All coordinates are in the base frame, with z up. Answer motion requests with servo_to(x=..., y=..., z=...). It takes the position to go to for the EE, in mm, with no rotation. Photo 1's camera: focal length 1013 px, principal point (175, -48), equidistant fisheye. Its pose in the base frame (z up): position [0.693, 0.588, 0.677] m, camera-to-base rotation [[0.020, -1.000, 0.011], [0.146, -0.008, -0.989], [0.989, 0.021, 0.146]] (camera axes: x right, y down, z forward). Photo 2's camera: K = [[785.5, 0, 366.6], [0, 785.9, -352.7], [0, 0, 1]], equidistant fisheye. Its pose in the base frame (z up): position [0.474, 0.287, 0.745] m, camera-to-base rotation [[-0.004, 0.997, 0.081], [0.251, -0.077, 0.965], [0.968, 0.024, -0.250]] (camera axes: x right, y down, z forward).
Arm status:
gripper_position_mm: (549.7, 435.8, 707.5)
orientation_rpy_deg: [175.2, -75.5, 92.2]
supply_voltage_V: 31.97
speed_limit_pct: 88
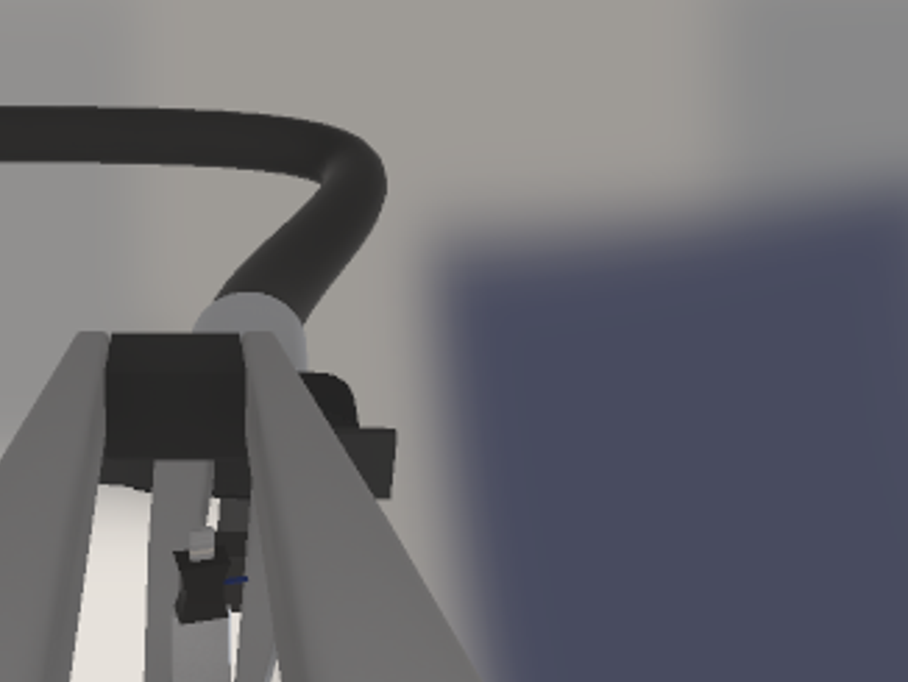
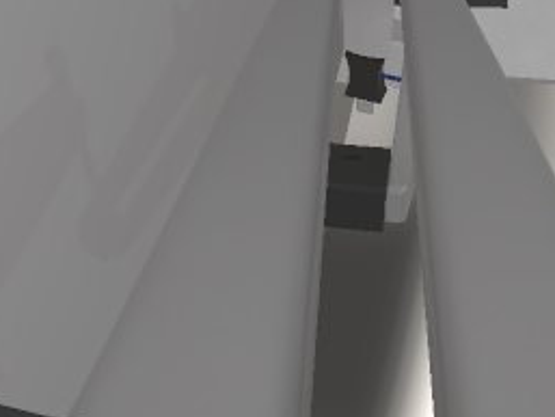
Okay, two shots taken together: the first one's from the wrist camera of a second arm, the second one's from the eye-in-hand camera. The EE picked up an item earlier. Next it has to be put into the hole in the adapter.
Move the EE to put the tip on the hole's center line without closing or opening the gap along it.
servo_to(x=549.6, y=436.7, z=704.1)
